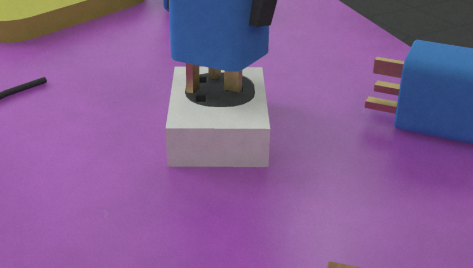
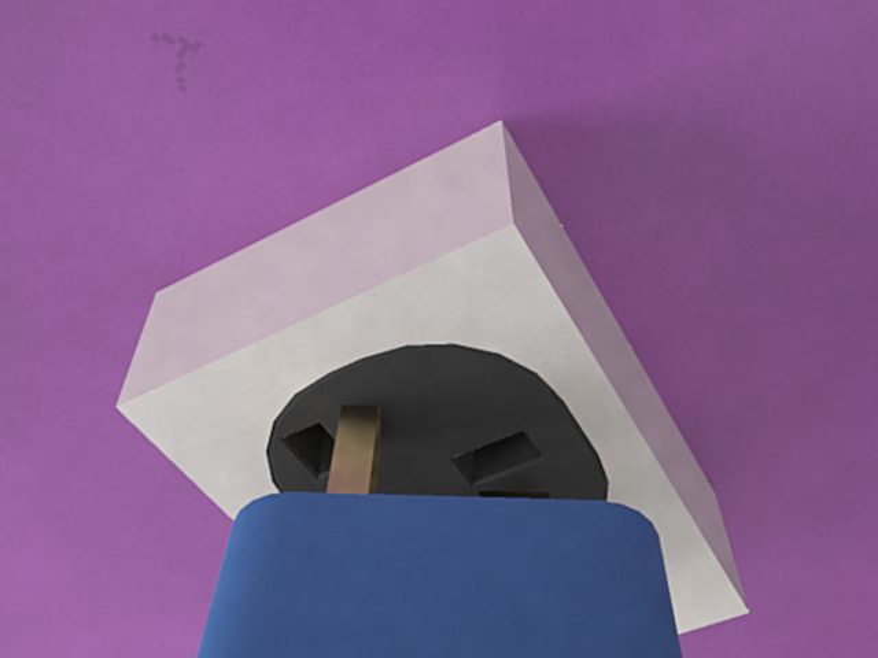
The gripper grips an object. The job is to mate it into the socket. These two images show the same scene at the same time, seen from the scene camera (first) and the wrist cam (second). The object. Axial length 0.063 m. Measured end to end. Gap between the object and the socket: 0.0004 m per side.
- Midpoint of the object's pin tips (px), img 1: x=220, y=87
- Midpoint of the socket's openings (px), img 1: x=220, y=88
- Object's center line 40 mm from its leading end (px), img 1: x=220, y=10
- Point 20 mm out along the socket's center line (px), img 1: x=220, y=52
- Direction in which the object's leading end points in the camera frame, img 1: [-0.01, 0.90, 0.43]
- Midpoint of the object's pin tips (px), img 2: x=447, y=499
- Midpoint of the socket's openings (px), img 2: x=440, y=481
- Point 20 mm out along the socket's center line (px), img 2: x=441, y=629
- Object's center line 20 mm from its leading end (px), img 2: x=442, y=642
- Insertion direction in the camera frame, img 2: [0.00, -0.63, 0.78]
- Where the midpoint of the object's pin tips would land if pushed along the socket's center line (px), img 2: x=447, y=490
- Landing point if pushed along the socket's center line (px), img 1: x=220, y=90
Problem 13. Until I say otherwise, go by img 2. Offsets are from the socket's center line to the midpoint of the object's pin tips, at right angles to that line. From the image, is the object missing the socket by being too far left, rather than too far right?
No
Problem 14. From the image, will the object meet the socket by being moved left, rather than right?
Yes
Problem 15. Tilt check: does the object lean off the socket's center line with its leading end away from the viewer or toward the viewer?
Away
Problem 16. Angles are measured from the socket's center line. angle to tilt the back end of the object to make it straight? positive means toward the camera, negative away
-3°
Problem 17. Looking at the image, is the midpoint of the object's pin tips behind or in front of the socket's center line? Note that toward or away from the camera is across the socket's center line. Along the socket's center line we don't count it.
Behind
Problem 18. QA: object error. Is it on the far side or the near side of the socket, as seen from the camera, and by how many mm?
Far side, 1.5 mm
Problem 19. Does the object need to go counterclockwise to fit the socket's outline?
Yes
